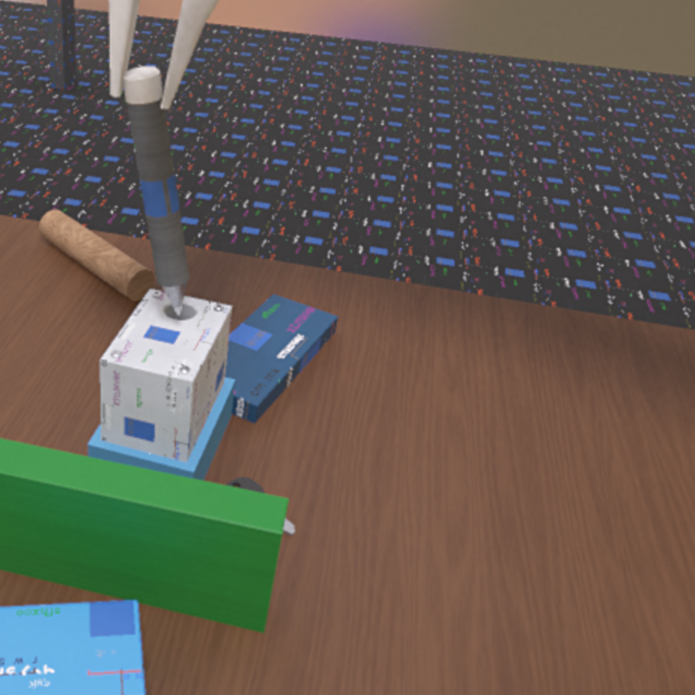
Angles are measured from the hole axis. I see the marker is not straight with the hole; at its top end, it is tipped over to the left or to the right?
It is tipped to the left.

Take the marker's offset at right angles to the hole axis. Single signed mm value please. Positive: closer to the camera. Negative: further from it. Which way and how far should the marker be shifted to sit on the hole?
-16.6

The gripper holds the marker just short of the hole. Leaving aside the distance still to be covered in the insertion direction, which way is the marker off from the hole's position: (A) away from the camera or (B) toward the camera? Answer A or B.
B

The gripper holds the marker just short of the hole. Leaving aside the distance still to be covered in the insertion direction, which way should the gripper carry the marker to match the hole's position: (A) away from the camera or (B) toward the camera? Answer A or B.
A
